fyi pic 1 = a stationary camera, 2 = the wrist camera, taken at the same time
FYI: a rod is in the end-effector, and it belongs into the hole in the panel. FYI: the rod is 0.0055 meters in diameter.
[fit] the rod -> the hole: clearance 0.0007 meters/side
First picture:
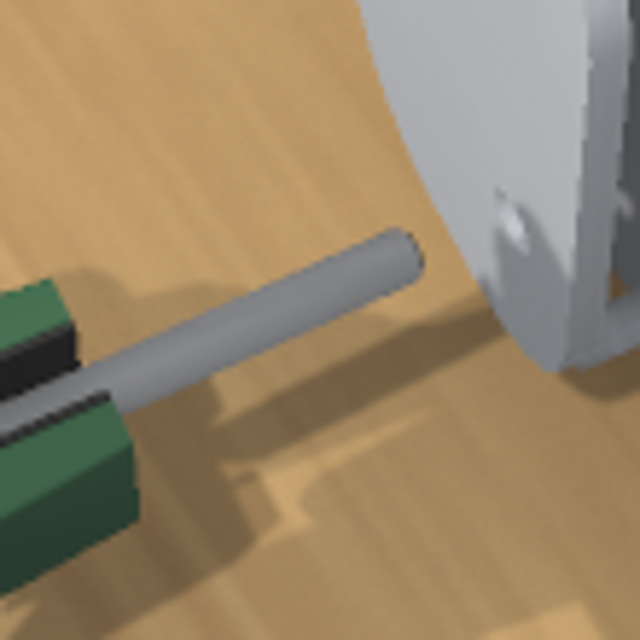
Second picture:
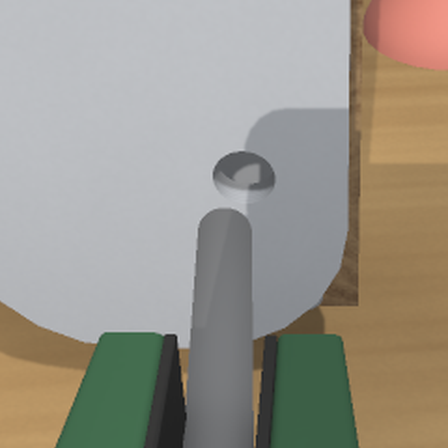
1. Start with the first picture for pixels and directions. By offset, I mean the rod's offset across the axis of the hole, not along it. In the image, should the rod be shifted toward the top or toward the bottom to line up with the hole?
Toward the bottom

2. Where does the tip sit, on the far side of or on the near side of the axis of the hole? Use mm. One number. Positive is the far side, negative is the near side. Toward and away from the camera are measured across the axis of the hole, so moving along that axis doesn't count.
0

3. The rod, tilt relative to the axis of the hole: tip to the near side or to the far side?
Far side

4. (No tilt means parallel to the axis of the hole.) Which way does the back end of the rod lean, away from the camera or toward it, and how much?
Toward the camera, 10 degrees.
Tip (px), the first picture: [412, 251]
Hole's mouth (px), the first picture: [512, 222]
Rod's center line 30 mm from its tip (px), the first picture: [131, 378]
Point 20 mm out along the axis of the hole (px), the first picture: [318, 307]
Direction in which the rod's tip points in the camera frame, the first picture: [0.86, -0.36, 0.37]
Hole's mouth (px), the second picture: [244, 178]
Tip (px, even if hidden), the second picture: [225, 228]
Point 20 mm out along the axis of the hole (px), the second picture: [229, 294]
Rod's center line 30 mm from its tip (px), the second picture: [219, 398]
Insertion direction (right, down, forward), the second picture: [-0.01, -0.67, 0.74]
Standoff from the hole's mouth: 10 mm
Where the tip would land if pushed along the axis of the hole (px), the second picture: [232, 175]
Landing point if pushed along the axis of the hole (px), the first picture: [506, 210]

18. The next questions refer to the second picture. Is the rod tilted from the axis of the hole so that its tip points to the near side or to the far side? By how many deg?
Far side, 9°
